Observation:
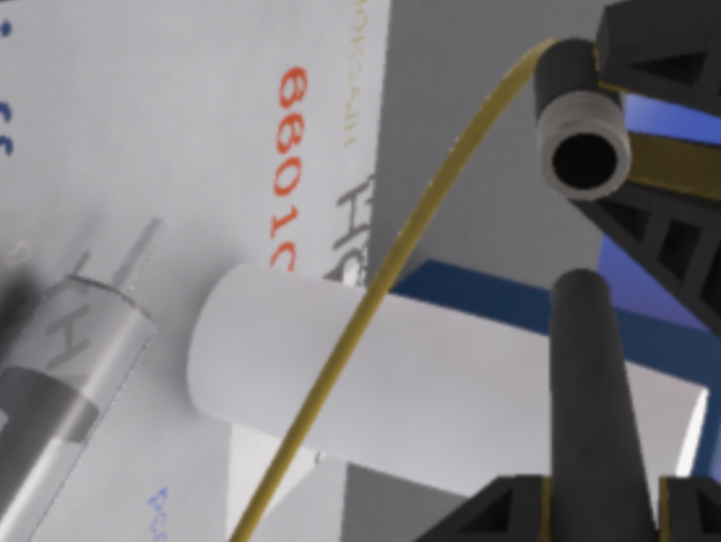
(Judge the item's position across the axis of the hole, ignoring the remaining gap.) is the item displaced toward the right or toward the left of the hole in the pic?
toward the left
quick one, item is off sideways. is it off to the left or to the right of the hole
to the left
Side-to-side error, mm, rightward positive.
-2 mm
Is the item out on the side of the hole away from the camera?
Yes
